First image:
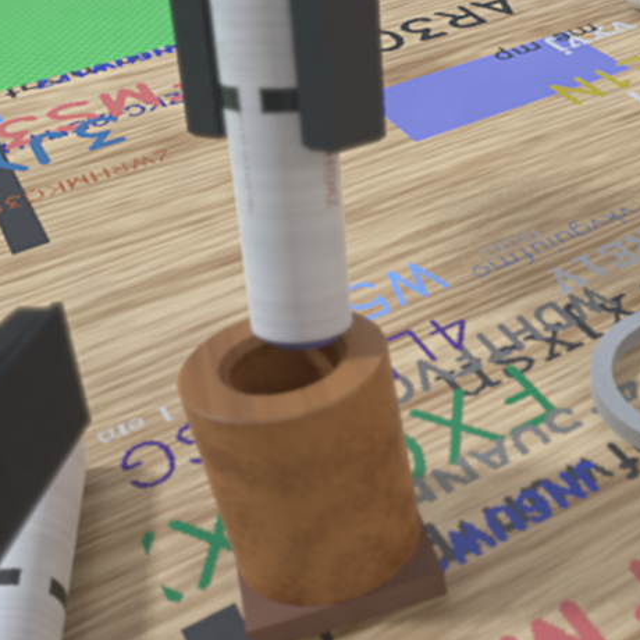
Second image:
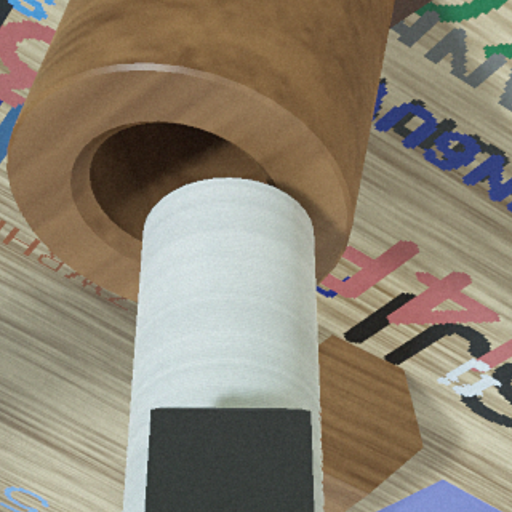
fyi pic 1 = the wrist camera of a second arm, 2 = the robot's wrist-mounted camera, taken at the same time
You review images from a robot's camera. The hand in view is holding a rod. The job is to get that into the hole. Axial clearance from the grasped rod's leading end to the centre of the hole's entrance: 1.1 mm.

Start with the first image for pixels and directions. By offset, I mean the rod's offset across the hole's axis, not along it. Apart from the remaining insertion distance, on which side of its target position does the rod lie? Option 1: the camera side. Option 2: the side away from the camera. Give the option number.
2
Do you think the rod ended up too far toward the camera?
No
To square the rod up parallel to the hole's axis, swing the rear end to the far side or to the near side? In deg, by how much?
near side, 7°
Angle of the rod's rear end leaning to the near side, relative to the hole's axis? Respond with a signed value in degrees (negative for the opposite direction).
-7
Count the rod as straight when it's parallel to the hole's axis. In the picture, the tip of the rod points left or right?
left
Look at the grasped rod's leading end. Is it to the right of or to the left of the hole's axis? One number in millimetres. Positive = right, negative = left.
4
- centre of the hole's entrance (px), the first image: (282, 358)
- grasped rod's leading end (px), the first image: (303, 335)
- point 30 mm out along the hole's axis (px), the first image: (232, 163)
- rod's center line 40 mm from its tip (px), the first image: (275, 54)
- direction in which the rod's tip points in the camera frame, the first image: [0.01, 0.90, 0.43]
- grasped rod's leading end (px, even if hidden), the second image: (229, 221)
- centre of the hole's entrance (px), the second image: (176, 202)
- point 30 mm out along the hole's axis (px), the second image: (88, 489)
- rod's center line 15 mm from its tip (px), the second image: (226, 358)
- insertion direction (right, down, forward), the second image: [0.17, -0.70, 0.69]
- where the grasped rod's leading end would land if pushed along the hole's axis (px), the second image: (231, 212)
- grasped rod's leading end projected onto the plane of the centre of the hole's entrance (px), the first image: (304, 341)
